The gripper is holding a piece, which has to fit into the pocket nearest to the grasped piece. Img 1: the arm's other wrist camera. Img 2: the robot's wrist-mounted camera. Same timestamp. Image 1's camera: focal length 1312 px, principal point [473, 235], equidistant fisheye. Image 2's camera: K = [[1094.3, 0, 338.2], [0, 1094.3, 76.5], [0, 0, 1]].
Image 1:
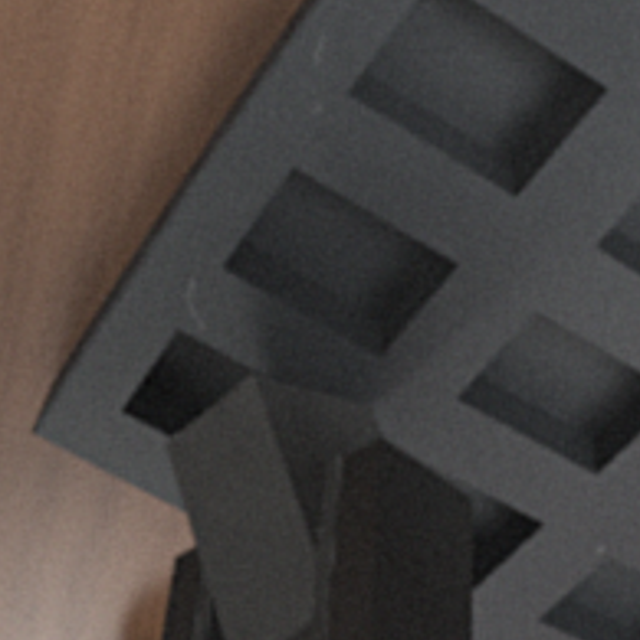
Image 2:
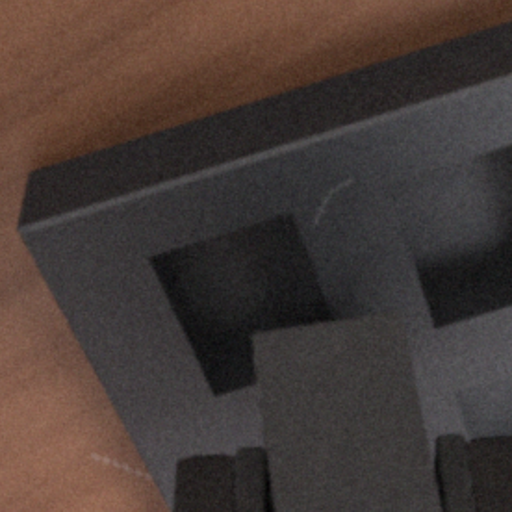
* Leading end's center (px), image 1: [270, 423]
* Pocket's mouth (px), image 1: [224, 412]
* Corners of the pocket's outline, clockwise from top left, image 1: [178, 328], [333, 412], [268, 489], [120, 411]
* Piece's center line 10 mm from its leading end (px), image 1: [306, 527]
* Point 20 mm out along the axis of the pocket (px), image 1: [182, 578]
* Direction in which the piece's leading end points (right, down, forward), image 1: [-0.36, -0.77, 0.53]
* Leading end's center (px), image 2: [323, 350]
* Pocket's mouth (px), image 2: [251, 308]
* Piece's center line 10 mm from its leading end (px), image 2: [346, 484]
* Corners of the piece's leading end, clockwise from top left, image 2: [251, 332], [401, 309], [385, 365], [256, 385]
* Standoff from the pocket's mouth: 4.1 mm
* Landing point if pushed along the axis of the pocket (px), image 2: [318, 314]
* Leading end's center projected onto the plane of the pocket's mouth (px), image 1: [277, 392]
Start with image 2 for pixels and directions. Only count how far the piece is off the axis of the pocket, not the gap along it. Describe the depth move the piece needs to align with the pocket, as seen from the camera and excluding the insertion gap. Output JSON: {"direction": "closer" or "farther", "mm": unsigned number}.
{"direction": "closer", "mm": 1.6}
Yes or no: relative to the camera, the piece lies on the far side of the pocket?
Yes
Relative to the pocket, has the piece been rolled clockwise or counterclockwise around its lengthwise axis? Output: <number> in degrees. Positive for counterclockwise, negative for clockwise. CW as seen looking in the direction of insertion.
-13
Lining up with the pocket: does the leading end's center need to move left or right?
Left
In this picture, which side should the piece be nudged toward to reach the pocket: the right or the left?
It should be nudged toward the left.
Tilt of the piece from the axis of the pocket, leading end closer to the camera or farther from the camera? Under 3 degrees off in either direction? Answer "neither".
Closer
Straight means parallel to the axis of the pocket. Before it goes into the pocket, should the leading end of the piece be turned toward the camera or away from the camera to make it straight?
away
